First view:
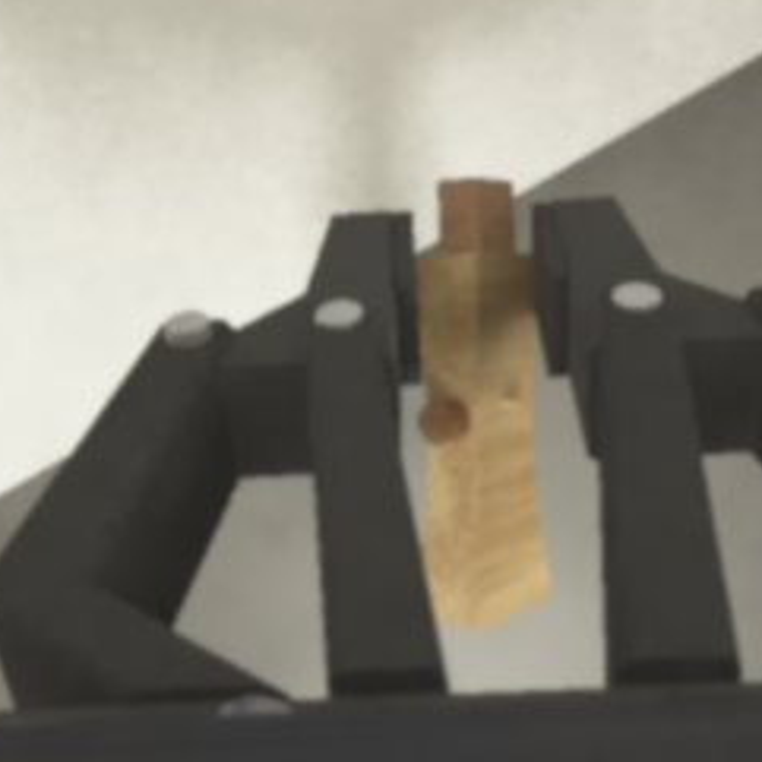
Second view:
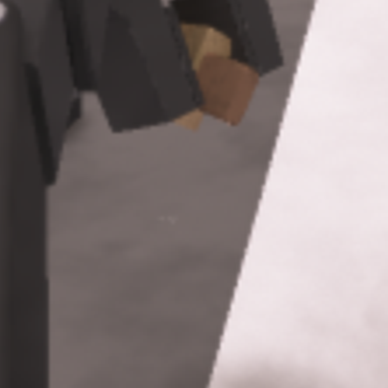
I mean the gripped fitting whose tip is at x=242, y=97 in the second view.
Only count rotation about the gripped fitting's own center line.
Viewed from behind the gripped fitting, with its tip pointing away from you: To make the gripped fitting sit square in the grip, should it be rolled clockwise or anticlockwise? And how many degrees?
clockwise, 32 degrees
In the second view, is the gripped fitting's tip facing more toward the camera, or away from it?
toward
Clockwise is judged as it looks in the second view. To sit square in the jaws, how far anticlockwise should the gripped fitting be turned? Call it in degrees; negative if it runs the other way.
+32
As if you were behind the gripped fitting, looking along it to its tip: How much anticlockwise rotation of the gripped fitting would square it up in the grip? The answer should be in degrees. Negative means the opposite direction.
-32
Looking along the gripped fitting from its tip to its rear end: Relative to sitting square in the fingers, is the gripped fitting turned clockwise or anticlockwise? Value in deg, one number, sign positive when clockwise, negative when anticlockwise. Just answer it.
+32
